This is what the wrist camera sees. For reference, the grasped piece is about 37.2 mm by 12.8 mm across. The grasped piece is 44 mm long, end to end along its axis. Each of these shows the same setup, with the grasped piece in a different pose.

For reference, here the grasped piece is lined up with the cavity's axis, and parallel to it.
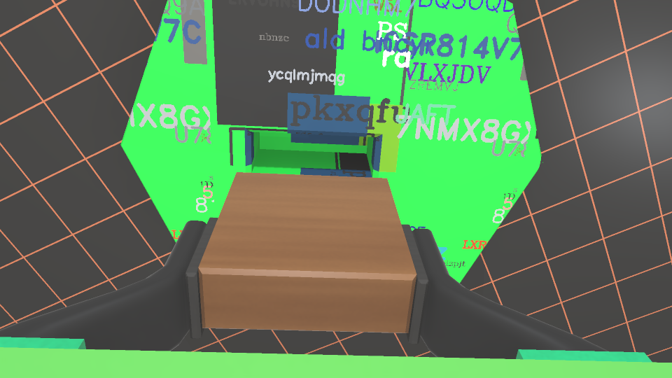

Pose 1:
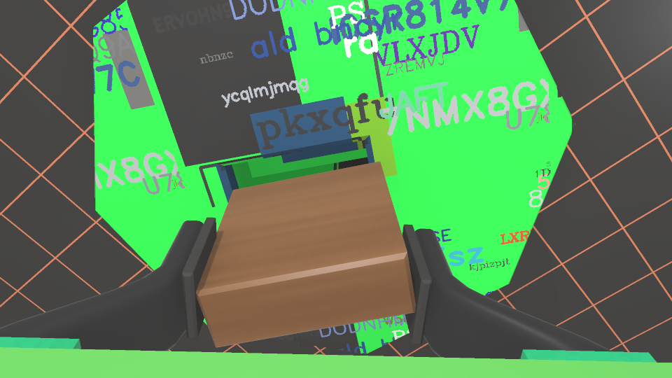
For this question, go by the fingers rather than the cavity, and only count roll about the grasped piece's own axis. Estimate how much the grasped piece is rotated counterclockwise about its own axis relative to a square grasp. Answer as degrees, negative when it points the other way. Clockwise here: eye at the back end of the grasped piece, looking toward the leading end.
+14

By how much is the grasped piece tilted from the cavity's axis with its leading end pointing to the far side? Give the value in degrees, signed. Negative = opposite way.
+1

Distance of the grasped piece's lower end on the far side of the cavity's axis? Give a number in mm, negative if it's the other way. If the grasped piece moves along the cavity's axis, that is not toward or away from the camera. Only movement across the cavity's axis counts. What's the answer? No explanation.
+1.1

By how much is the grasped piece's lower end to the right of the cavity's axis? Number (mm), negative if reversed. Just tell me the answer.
+4.2

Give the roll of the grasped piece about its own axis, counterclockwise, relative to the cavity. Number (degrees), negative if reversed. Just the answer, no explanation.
0

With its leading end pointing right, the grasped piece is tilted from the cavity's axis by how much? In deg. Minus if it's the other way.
-3
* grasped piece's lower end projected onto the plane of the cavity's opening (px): [313, 185]
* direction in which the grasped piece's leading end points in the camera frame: [-0.03, -0.41, 0.91]

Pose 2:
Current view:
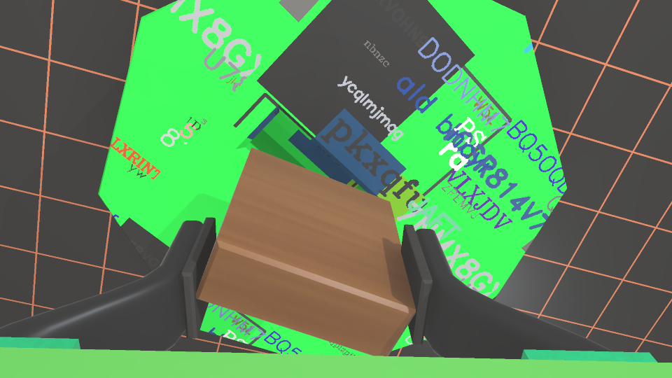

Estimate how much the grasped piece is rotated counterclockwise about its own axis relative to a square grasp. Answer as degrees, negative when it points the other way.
-21

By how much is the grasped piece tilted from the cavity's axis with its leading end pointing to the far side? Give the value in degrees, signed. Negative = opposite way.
-1

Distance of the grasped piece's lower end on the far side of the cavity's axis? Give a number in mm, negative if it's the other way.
+0.2

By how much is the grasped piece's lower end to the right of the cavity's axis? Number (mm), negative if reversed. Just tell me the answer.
-0.1

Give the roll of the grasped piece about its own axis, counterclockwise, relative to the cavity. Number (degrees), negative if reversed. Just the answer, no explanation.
+21

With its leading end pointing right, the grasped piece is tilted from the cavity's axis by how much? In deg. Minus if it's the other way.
0
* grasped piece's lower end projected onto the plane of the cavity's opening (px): [313, 179]
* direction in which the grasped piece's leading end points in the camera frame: [-0.02, -0.43, 0.90]

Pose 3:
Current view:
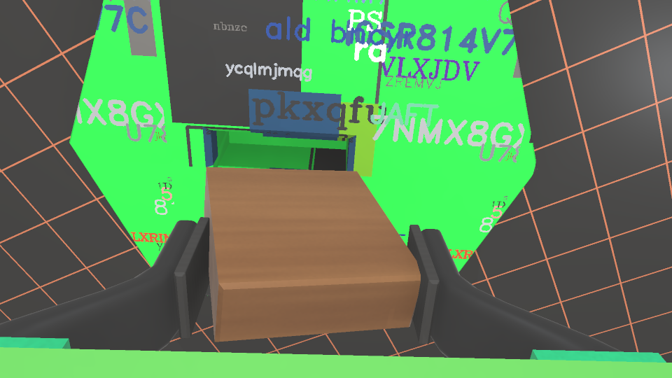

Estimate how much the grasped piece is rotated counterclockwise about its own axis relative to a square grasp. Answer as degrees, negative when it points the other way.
-6

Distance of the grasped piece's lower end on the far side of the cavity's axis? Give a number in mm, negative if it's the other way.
+0.5

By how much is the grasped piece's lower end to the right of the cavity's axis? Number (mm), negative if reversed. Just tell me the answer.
+2.4

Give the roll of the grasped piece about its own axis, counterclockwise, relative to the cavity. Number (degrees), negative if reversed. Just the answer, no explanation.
-6

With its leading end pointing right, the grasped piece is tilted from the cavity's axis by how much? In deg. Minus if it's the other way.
-16
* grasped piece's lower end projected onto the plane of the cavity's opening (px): [287, 163]
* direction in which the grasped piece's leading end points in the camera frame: [-0.26, -0.48, 0.84]

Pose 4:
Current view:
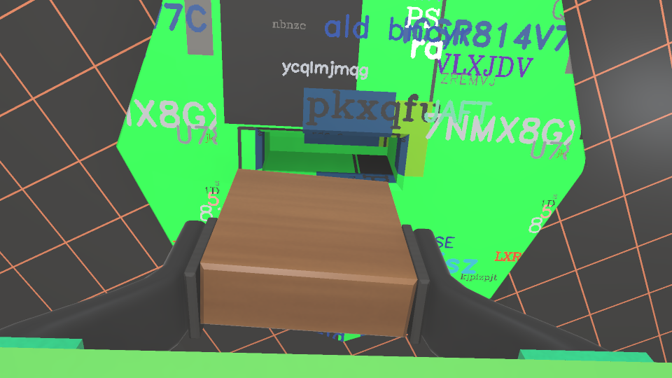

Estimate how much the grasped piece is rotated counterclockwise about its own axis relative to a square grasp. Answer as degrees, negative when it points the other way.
-3

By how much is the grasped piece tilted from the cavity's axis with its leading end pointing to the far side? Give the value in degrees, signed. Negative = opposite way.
0

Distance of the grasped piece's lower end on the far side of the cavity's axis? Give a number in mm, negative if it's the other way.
+5.0

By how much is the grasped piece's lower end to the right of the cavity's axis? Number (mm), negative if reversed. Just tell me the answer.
-5.2

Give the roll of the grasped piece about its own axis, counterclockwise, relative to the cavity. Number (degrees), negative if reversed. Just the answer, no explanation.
-3

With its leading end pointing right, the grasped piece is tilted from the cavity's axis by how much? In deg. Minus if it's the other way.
0
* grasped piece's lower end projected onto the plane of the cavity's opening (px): [312, 177]
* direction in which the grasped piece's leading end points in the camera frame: [-0.03, -0.41, 0.91]
